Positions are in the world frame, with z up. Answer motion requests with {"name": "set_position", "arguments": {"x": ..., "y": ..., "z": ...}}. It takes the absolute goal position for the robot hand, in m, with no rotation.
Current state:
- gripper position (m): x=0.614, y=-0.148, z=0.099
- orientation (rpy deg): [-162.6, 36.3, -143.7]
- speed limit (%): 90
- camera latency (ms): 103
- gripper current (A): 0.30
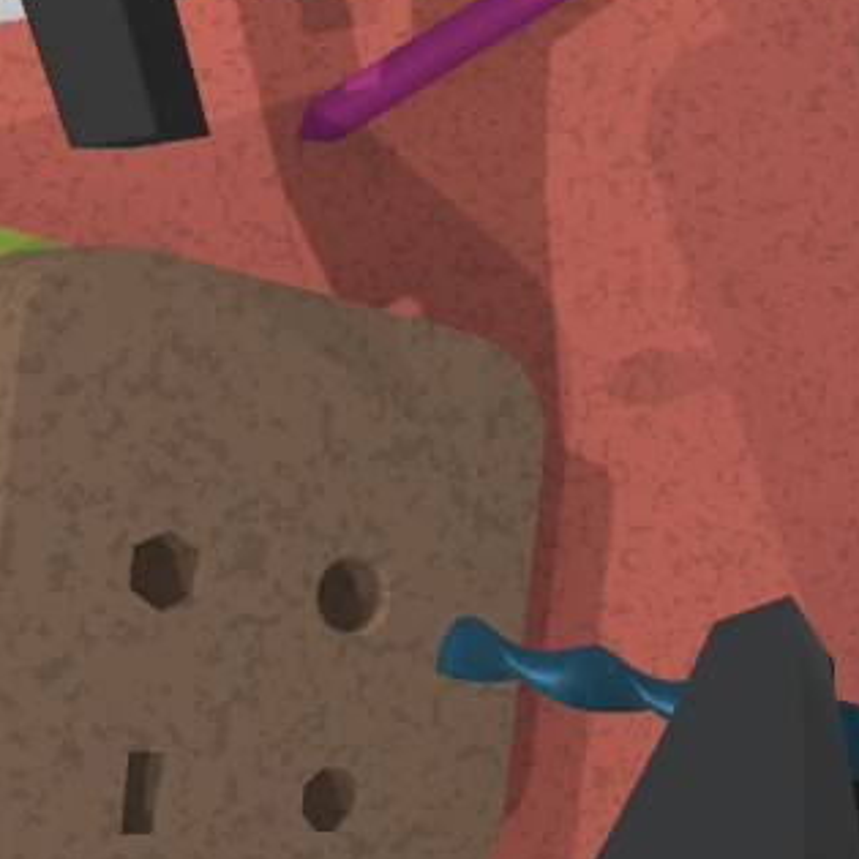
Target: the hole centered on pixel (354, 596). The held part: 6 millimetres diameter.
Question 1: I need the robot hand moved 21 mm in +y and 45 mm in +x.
{"name": "set_position", "arguments": {"x": 0.659, "y": -0.127, "z": 0.099}}
